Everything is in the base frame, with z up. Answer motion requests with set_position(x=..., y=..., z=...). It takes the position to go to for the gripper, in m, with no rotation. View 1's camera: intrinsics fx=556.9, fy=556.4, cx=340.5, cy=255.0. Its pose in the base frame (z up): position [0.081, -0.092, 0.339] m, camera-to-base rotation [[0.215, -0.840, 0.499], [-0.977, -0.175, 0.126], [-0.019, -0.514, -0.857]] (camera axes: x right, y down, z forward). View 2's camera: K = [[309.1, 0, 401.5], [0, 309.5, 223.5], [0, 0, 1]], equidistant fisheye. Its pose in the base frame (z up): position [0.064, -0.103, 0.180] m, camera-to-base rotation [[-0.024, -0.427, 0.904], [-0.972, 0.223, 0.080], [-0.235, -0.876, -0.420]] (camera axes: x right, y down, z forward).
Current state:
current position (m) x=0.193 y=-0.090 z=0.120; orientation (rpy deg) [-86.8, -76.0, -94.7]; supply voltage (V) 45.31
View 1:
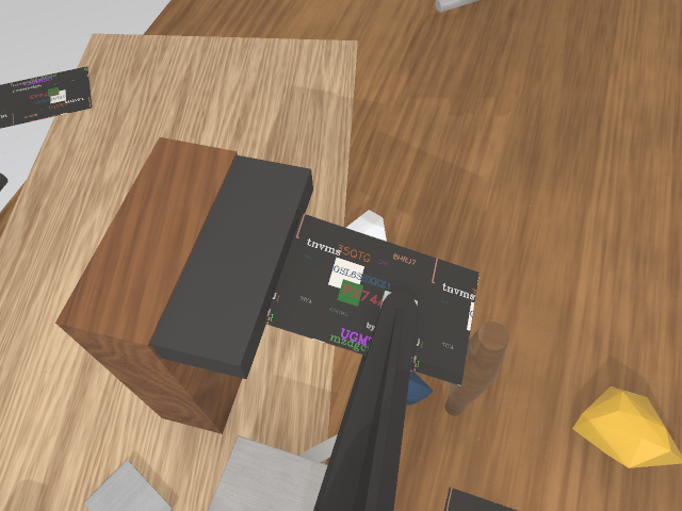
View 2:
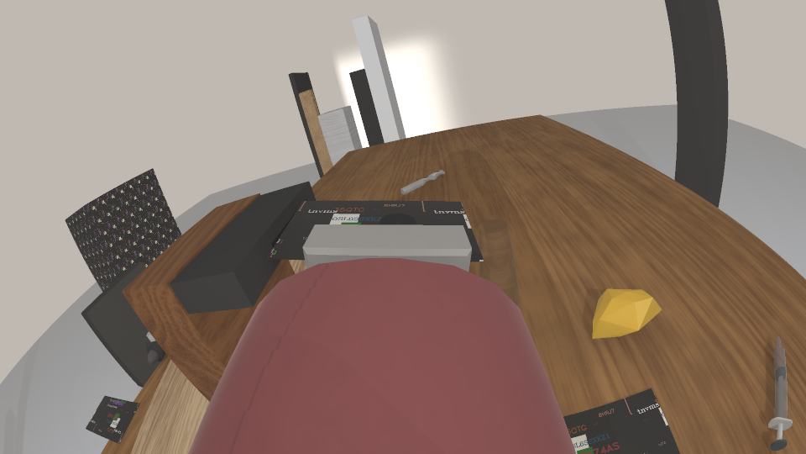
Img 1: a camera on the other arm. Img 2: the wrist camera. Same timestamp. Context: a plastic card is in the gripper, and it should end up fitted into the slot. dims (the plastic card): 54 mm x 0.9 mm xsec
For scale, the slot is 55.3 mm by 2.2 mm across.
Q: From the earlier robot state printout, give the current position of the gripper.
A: x=0.193 y=-0.090 z=0.120

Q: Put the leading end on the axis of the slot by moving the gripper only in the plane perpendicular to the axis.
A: set_position(x=0.202, y=-0.090, z=0.119)
